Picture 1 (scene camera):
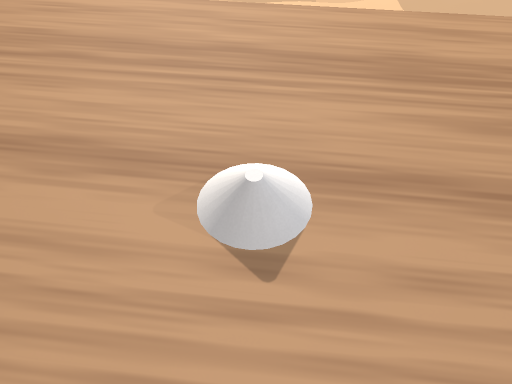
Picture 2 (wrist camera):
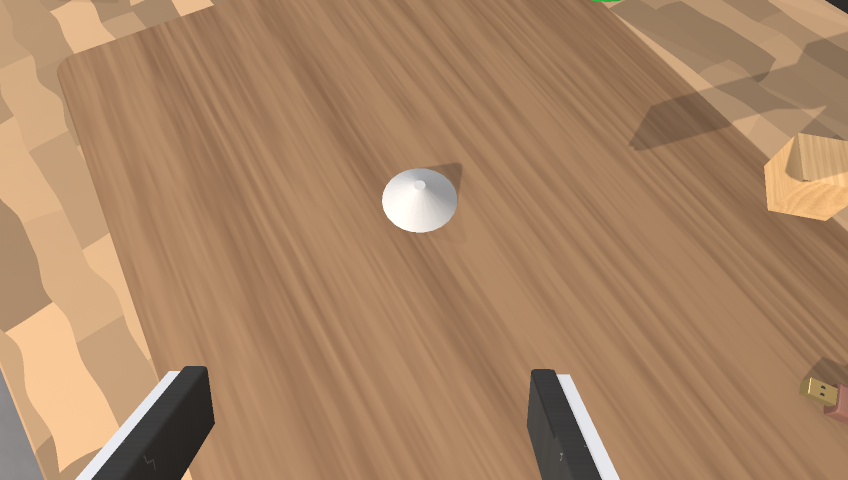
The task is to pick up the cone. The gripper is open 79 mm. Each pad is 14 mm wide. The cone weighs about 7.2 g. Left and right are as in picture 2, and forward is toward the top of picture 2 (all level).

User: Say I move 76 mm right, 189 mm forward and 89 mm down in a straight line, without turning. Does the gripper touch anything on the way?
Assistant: No
